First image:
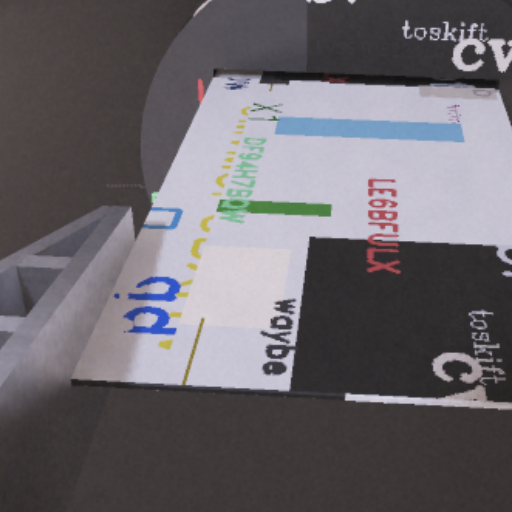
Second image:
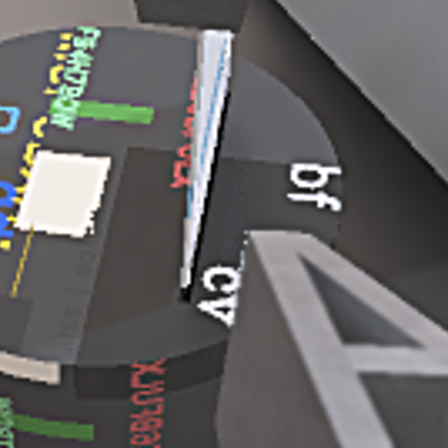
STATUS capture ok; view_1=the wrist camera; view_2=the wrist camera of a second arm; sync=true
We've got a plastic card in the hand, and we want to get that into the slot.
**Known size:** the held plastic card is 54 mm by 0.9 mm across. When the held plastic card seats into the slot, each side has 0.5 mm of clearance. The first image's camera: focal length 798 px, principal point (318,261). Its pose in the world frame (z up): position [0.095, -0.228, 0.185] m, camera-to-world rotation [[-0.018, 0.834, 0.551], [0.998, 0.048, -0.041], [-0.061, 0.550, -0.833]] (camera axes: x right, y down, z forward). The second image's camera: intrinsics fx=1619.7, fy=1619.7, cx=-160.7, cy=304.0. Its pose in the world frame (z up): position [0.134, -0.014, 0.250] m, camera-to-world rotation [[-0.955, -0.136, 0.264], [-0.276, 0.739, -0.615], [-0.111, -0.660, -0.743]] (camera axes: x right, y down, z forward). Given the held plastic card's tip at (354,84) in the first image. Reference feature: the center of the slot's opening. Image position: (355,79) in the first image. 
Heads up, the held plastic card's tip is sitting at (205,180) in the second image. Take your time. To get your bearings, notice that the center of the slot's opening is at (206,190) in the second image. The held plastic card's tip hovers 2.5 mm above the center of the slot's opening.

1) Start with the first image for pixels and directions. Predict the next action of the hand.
It's lined up and straight, so slide it straight in.
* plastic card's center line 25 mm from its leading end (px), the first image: (351,140)
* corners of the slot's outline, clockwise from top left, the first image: (215,68), (497,79), (496,89), (215,78)
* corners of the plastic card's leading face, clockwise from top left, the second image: (221,87), (226,87), (187,284), (182,284)
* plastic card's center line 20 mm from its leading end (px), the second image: (212,97)
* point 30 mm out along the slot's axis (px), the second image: (216,63)
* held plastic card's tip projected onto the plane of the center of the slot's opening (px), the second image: (205,190)
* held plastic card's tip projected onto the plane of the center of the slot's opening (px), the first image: (354,80)
